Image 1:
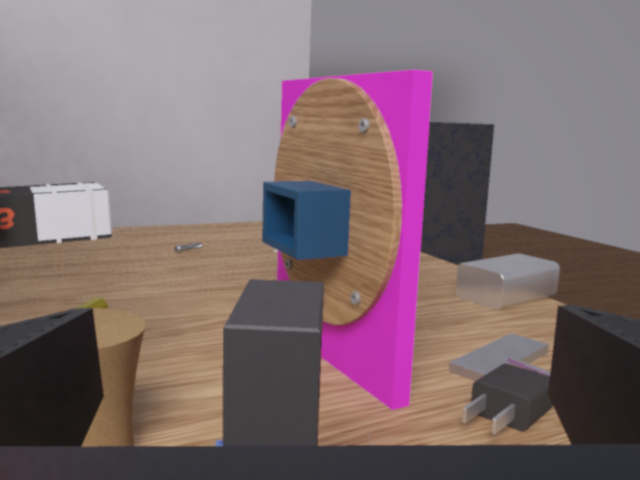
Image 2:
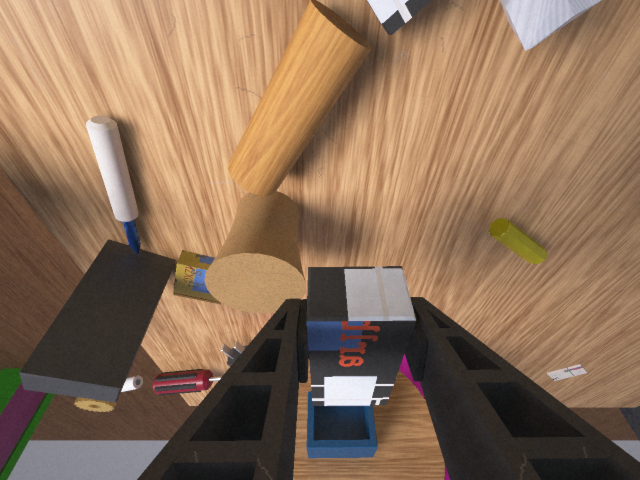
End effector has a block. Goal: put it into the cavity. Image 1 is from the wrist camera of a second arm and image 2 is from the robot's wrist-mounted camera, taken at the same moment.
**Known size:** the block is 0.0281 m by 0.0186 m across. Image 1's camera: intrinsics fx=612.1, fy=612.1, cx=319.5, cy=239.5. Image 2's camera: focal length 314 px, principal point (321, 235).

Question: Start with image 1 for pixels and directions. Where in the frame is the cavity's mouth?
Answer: (279, 218)
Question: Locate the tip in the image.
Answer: (104, 208)
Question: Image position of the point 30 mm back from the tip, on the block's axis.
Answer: (22, 214)
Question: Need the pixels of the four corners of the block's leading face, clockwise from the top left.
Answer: (97, 183), (108, 191), (112, 235), (100, 223)
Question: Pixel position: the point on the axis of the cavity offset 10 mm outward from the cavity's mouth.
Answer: (259, 219)
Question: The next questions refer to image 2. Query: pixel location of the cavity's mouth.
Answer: (340, 417)
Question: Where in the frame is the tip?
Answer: (347, 381)
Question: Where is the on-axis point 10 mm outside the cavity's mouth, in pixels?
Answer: (341, 412)
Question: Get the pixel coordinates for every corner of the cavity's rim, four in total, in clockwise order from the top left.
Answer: (313, 397), (365, 397), (370, 439), (313, 440)
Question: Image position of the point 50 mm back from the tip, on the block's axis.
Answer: (355, 309)
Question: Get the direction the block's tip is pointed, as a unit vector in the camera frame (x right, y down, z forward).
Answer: [0.01, 0.74, 0.67]
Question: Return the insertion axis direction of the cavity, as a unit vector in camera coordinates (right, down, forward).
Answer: [0.01, 0.71, 0.70]
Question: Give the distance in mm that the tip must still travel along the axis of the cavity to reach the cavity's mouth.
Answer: 78 mm
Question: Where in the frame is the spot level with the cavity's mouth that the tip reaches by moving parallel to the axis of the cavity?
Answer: (341, 432)
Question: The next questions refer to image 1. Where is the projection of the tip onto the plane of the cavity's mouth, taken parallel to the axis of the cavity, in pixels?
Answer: (279, 202)
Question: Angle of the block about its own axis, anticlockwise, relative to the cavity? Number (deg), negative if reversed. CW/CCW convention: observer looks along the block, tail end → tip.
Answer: 0
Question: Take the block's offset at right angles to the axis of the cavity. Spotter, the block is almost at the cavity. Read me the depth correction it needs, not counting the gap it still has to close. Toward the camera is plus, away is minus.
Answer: -1 mm
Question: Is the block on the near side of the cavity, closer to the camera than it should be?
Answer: Yes
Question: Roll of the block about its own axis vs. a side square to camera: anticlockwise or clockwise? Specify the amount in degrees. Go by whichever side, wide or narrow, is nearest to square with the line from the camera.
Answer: Clockwise, 9°
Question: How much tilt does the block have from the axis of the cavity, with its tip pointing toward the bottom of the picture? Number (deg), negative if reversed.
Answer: -2
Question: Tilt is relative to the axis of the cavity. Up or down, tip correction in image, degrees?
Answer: Down 2°
